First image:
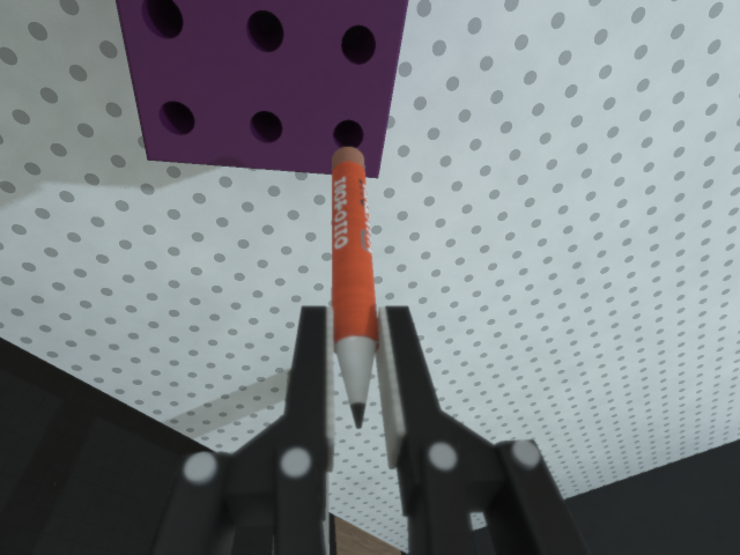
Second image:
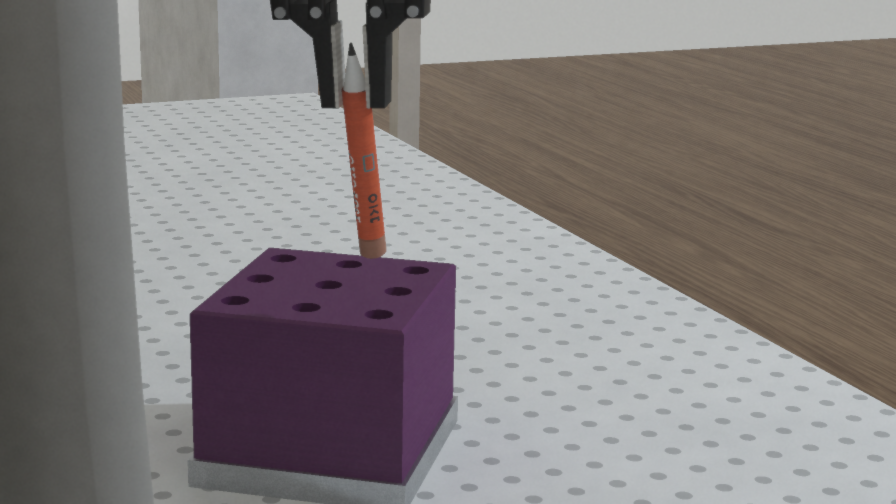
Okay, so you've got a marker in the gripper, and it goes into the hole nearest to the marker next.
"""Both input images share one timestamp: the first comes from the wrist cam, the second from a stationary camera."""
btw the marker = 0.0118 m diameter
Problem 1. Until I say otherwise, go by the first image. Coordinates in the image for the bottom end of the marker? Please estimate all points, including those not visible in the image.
(347, 159)

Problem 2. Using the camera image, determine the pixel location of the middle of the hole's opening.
(348, 135)

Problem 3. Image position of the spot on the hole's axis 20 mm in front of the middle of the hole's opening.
(353, 153)

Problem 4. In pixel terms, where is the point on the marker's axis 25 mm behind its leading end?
(349, 204)

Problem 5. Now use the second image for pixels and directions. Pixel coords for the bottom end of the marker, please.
(373, 253)

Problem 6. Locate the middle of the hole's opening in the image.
(379, 314)

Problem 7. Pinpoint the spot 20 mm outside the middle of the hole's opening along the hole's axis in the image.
(379, 271)

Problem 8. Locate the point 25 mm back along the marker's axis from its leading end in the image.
(367, 202)

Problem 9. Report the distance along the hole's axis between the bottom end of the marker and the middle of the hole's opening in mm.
27.8 mm

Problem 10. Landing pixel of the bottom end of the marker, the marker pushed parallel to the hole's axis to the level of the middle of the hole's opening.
(373, 313)

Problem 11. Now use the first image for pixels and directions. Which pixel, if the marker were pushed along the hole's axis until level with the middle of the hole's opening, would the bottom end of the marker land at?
(341, 132)

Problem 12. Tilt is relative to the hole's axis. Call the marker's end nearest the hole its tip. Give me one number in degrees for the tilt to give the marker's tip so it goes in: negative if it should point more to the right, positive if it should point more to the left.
+7°

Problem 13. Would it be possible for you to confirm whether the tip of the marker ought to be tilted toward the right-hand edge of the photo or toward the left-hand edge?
It ought to be tilted toward the left-hand edge.

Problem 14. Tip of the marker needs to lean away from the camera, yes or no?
Yes

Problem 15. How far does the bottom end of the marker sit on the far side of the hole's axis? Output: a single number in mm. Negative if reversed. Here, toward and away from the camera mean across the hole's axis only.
-1.8

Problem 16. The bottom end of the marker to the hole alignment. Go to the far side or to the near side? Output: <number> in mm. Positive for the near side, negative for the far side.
-1.8
